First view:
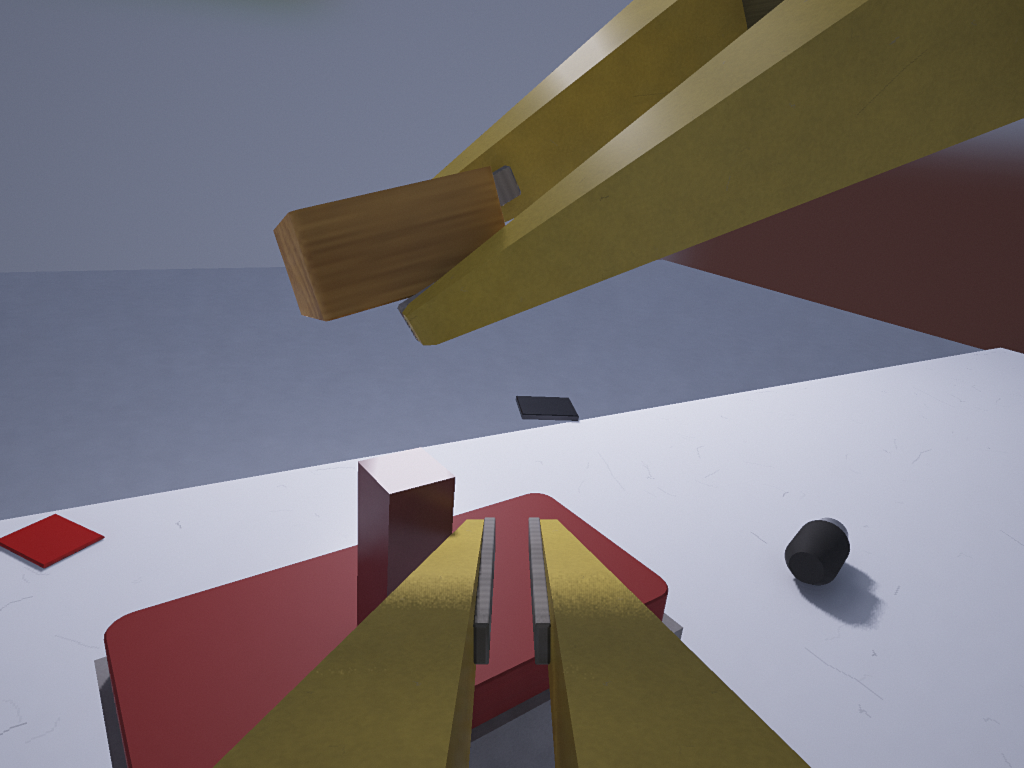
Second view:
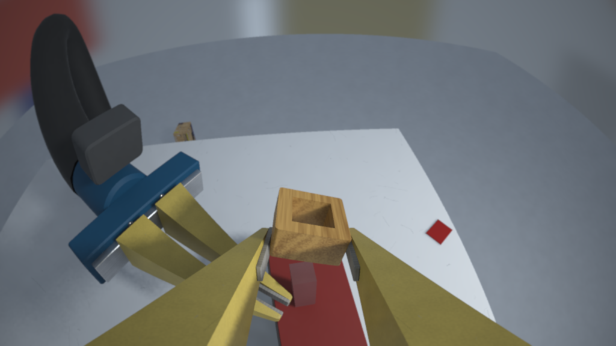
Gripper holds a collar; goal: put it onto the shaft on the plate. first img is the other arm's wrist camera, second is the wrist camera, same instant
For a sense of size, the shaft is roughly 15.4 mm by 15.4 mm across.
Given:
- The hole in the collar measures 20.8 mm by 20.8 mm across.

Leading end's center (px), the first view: (401, 292)
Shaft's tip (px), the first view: (406, 468)
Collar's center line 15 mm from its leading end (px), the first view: (378, 215)
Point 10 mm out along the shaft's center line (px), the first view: (407, 426)
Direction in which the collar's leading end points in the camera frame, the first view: [0.25, 0.94, 0.24]
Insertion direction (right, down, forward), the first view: [-0.09, 0.93, 0.35]
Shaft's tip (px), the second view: (302, 272)
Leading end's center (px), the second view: (304, 237)
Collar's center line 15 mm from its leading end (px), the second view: (311, 216)
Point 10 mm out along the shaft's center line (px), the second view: (302, 265)
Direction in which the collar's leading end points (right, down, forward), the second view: [-0.24, 0.86, 0.45]
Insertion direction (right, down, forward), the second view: [0.00, 0.74, 0.67]
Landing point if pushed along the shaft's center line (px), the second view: (305, 270)
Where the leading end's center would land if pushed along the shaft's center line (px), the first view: (396, 466)

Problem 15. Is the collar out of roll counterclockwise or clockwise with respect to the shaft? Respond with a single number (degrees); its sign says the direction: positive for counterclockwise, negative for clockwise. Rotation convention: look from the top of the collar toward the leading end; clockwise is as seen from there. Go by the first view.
-11

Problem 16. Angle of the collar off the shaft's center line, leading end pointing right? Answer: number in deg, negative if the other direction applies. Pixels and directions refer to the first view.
+18

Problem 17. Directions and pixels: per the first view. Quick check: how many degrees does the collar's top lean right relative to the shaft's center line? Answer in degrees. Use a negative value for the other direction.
-18

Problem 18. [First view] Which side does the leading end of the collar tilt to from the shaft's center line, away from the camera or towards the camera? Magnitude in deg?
Towards, 9 degrees

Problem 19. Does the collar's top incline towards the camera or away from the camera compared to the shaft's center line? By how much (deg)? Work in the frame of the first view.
Away, 9 degrees
